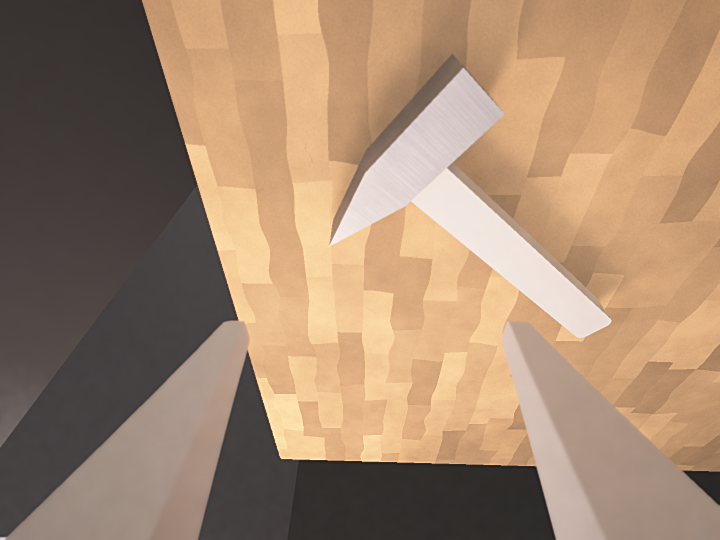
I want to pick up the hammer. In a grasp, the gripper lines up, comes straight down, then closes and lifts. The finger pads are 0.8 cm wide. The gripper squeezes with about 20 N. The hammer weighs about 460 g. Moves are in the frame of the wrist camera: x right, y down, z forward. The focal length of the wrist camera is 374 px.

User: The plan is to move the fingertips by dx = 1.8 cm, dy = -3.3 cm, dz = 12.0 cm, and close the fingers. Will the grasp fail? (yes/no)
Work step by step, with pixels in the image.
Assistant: Open fingertips: [342, 239] and [454, 238]
Their height above the table: 1.0 cm
Way in: a finger hits the hammer at [464, 243].
Answer: yes
